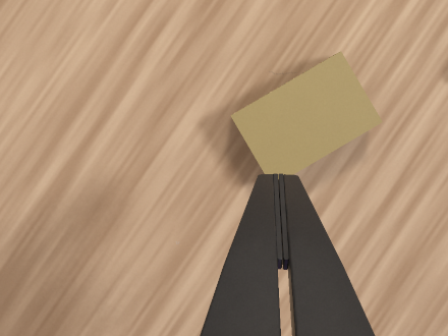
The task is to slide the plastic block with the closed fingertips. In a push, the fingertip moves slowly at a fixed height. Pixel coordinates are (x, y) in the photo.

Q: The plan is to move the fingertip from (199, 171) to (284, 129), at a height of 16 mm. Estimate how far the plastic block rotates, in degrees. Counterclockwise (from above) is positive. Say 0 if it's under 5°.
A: 0
